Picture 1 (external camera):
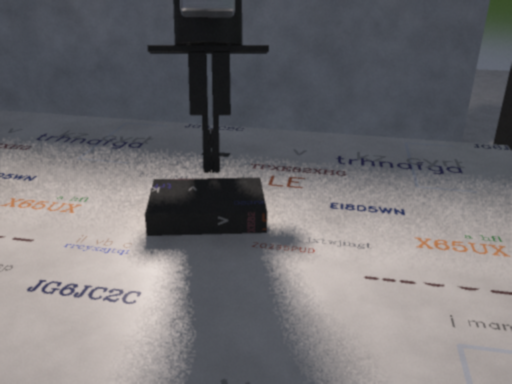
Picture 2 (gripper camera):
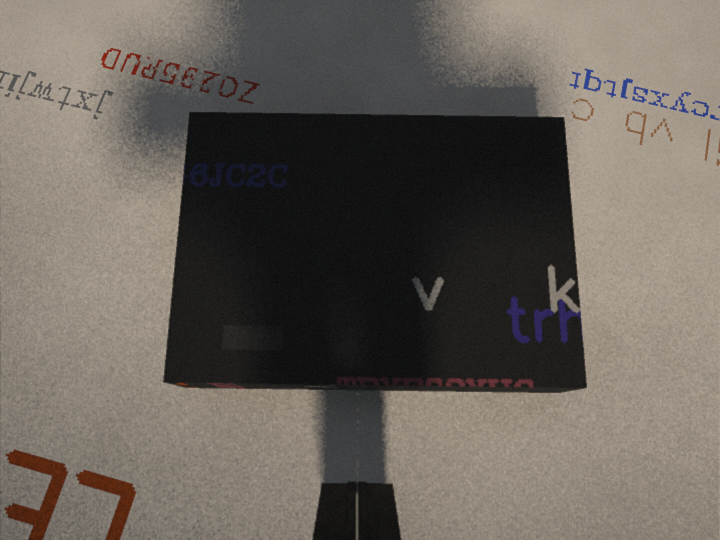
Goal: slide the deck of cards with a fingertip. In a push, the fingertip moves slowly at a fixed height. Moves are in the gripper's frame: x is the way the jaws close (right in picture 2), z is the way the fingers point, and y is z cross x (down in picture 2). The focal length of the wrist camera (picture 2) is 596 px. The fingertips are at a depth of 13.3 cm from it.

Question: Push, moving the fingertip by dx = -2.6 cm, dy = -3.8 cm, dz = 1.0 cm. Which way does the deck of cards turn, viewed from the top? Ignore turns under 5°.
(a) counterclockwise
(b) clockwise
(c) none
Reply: b
